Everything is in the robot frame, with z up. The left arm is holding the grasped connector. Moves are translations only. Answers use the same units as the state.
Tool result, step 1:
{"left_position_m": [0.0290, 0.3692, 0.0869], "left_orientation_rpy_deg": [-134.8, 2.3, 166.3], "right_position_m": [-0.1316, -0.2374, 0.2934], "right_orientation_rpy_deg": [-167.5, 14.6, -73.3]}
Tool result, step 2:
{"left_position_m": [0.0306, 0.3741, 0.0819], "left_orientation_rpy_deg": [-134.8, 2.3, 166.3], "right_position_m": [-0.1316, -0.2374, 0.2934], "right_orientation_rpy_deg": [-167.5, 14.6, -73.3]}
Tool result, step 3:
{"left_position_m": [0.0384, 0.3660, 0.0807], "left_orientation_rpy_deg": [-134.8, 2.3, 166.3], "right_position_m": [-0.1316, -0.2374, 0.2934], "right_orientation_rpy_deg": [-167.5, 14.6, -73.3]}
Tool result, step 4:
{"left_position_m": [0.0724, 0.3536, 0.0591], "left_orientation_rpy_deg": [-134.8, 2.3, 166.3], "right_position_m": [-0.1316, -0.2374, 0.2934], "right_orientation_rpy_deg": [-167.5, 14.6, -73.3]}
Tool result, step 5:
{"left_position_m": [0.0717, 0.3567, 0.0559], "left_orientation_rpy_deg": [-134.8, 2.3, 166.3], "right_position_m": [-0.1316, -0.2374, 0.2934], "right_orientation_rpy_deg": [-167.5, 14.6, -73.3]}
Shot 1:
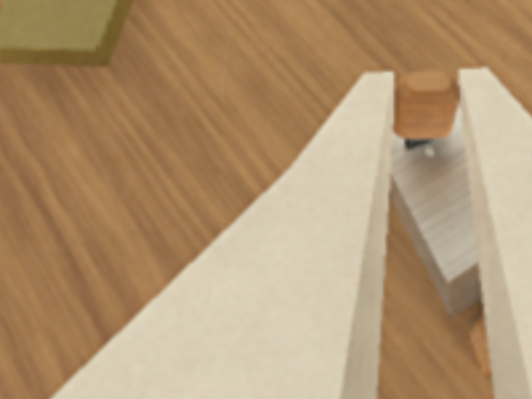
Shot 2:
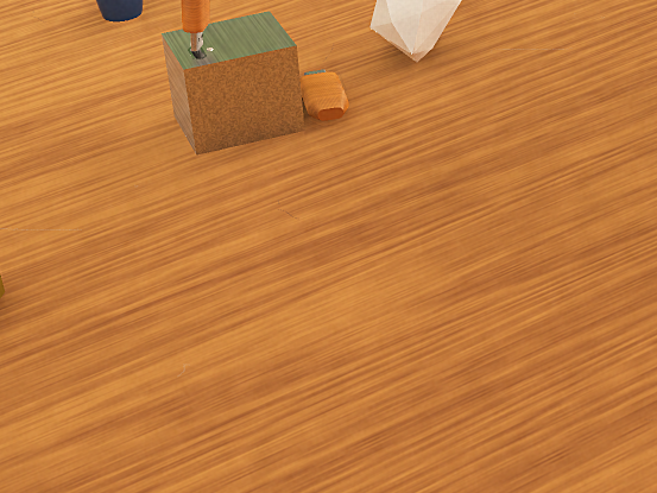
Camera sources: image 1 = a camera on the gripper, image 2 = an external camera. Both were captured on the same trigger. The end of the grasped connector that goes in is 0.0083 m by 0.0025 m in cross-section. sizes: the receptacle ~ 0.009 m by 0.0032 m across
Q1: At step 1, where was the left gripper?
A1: [0.0290, 0.3692, 0.0869]

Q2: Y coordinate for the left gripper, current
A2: 0.3567 m

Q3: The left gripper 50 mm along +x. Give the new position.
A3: [0.1217, 0.3567, 0.0559]
